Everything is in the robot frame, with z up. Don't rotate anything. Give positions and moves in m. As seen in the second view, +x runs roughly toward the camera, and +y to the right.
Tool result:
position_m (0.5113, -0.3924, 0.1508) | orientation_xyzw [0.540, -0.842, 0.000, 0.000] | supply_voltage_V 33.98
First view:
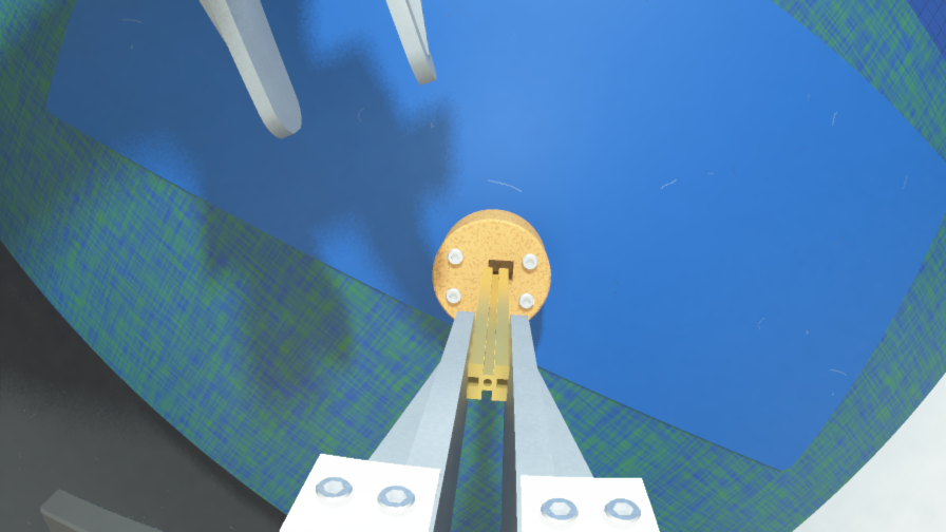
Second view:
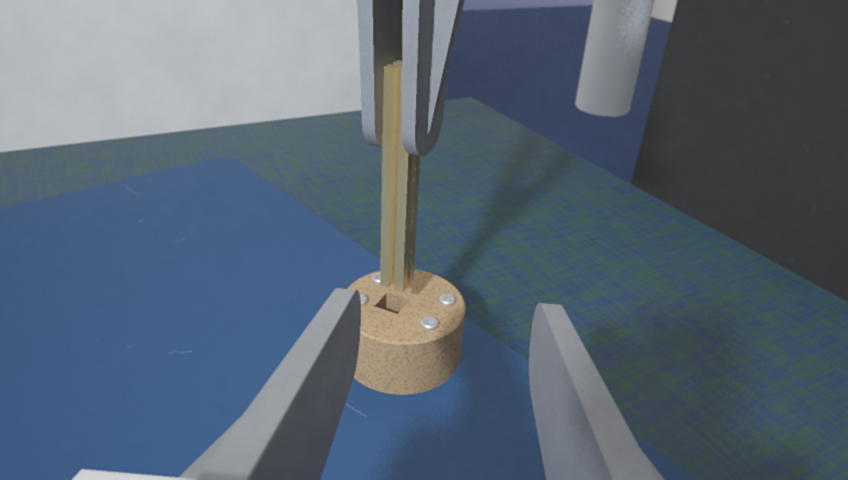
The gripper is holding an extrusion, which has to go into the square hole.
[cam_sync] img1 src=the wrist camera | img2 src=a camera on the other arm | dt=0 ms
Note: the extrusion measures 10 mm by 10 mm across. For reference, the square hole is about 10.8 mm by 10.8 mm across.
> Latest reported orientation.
[0.540, -0.842, 0.000, 0.000]

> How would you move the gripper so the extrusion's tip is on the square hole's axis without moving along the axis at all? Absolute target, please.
(0.5103, -0.3942, 0.1508)

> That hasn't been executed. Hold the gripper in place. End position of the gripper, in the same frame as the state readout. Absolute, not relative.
(0.5113, -0.3924, 0.1508)
